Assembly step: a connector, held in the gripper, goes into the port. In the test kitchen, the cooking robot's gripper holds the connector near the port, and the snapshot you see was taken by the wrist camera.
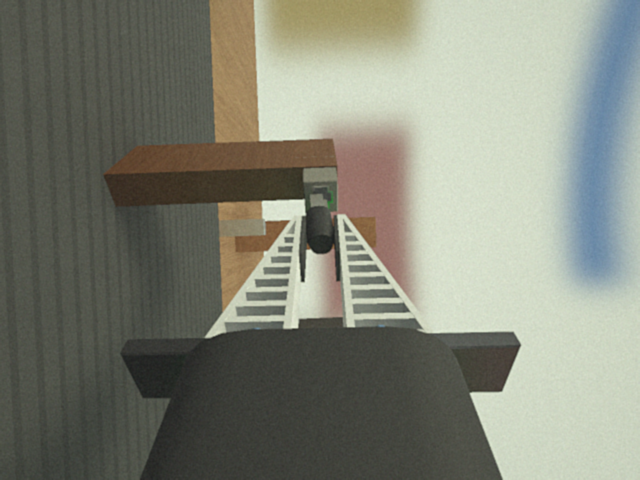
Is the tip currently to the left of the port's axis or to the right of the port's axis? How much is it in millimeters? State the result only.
2.6 mm left
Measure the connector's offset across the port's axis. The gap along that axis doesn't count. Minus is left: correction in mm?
2.6 mm
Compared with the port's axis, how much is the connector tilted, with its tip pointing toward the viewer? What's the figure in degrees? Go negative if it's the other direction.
0
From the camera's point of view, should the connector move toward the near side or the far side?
Toward the near side.
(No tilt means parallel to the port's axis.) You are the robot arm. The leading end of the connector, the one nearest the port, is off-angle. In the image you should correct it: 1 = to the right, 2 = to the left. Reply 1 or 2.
1
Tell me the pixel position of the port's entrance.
(321, 197)
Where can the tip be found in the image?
(316, 203)
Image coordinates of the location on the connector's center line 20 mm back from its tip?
(318, 222)
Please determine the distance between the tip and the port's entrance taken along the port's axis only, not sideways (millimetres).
4.1
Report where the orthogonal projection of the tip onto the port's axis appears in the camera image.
(321, 200)
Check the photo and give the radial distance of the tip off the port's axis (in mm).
3.1
